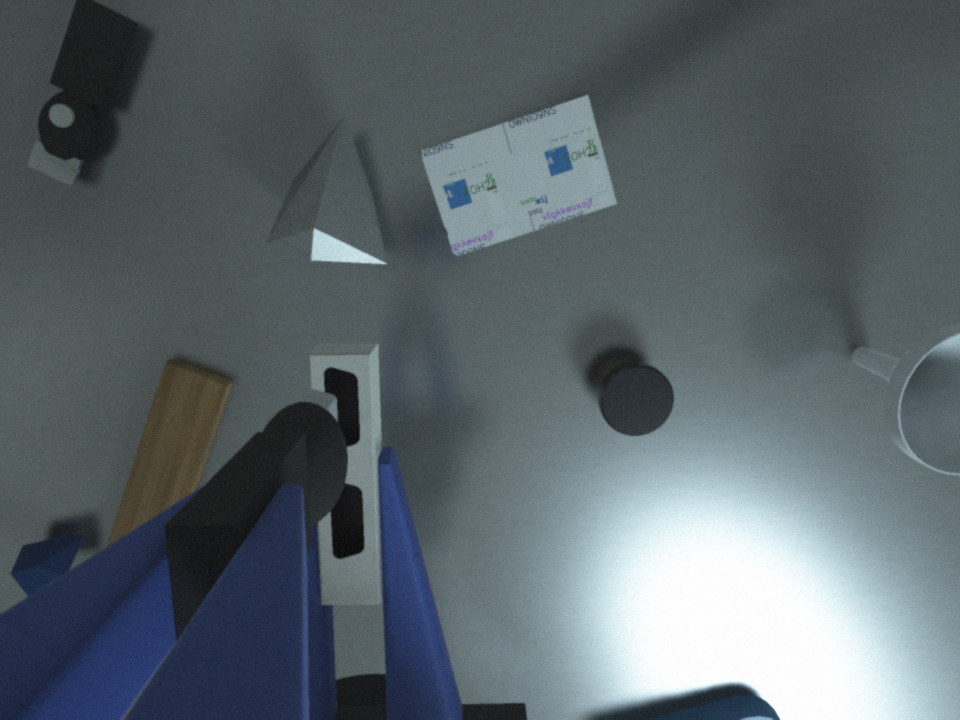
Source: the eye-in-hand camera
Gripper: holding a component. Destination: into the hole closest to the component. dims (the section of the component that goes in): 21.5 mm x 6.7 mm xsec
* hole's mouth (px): (342, 409)
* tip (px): (325, 429)
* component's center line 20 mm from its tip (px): (307, 456)
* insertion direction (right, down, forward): [-0.02, -0.19, 0.98]
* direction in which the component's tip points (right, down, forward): [-0.02, -0.19, 0.98]
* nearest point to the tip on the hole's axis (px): (325, 434)
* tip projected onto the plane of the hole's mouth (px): (342, 405)

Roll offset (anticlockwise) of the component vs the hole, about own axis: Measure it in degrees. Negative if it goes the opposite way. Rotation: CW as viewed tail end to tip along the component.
0

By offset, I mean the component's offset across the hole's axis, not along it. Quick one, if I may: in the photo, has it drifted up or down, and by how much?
Up, 1 mm

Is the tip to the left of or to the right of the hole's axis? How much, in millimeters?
0 mm
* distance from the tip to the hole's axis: 1 mm
